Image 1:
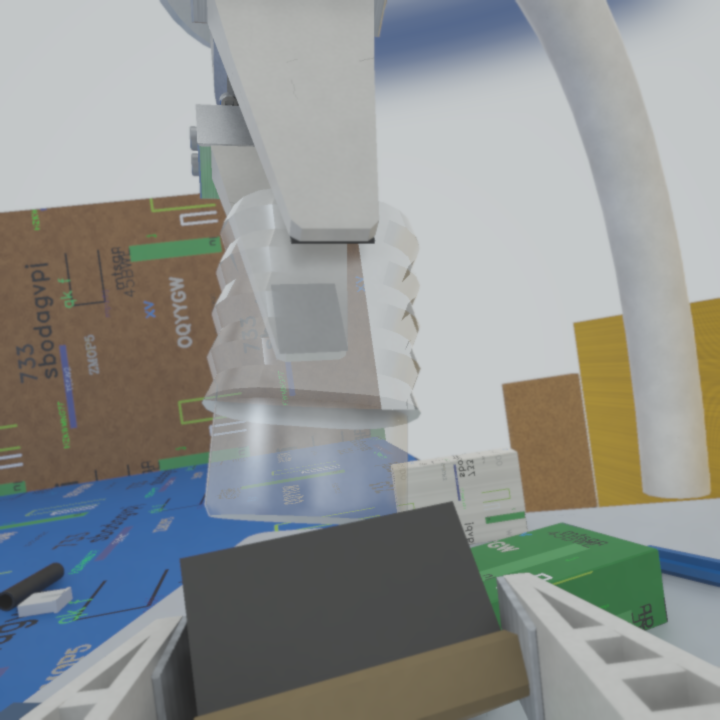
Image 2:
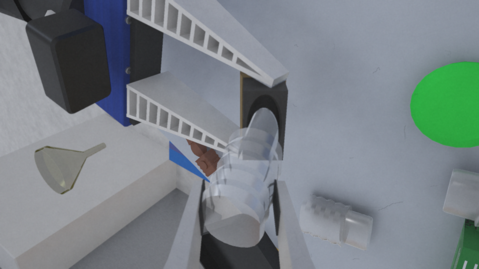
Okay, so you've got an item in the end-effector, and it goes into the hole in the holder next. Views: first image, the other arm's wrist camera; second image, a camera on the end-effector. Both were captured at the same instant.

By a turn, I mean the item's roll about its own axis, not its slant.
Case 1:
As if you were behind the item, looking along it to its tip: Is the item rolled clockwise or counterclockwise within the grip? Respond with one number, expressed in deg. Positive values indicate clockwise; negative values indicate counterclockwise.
-2
